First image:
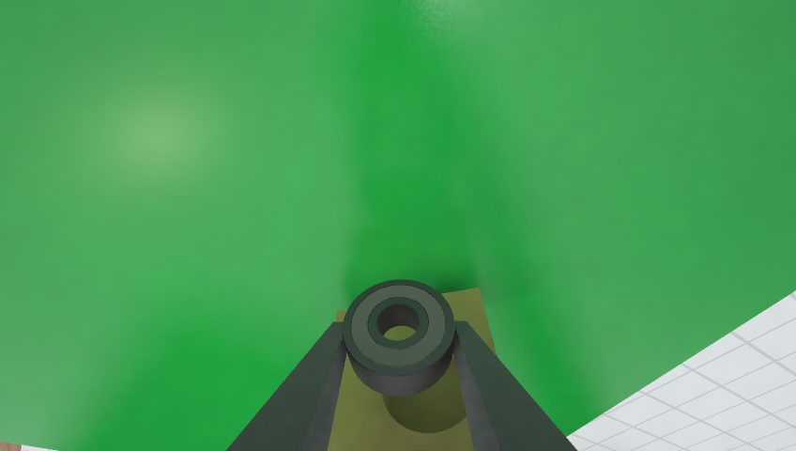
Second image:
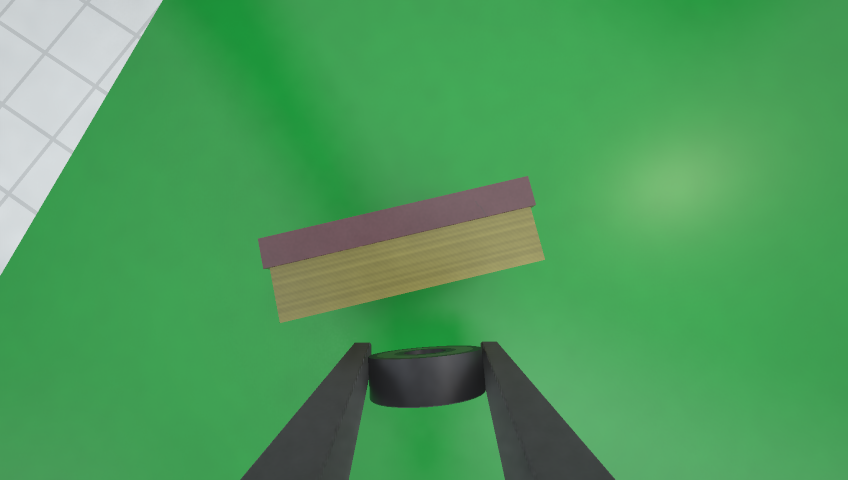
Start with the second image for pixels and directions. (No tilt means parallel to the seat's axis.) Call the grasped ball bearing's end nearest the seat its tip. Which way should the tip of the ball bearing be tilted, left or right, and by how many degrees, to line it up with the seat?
Left, 9 degrees

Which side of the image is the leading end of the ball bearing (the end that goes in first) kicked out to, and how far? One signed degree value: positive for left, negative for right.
-9°

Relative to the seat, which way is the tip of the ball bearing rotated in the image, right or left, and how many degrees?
Right, 9 degrees

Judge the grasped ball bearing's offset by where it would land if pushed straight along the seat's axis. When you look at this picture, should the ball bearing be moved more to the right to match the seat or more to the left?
left

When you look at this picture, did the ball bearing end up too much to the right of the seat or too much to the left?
right

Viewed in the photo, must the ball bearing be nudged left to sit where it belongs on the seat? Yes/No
Yes

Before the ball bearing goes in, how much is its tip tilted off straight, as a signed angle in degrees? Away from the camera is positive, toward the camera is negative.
+4°

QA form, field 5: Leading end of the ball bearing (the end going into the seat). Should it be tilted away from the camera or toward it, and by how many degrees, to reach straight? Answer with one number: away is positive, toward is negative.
-4°

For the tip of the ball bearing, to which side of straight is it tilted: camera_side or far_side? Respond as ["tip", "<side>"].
["tip", "far_side"]

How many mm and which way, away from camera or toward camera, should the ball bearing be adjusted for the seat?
2.4 mm toward the camera.
